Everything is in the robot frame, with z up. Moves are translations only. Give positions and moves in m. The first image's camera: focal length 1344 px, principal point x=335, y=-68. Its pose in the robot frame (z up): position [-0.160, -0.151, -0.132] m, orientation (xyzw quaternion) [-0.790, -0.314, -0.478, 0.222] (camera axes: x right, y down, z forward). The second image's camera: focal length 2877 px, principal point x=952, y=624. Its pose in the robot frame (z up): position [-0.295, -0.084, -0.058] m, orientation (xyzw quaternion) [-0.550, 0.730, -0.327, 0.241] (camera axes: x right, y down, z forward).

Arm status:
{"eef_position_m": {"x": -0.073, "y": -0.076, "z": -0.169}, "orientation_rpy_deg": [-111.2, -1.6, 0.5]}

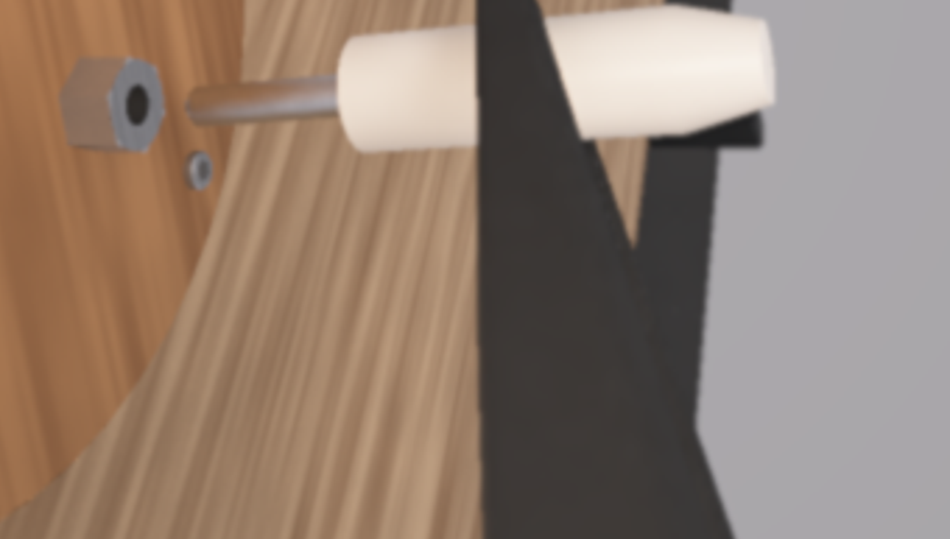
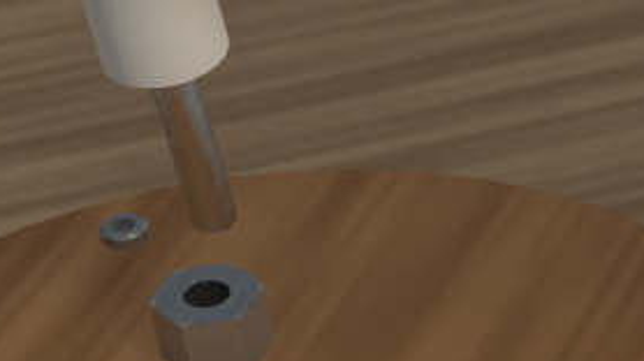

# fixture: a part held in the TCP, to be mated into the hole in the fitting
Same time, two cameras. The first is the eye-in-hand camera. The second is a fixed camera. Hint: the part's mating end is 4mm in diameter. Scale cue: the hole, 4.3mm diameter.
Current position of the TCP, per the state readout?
{"x": -0.073, "y": -0.076, "z": -0.169}
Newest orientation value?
[-111.2, -1.6, 0.5]
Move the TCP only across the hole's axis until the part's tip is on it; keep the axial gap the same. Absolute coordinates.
{"x": -0.071, "y": -0.074, "z": -0.169}
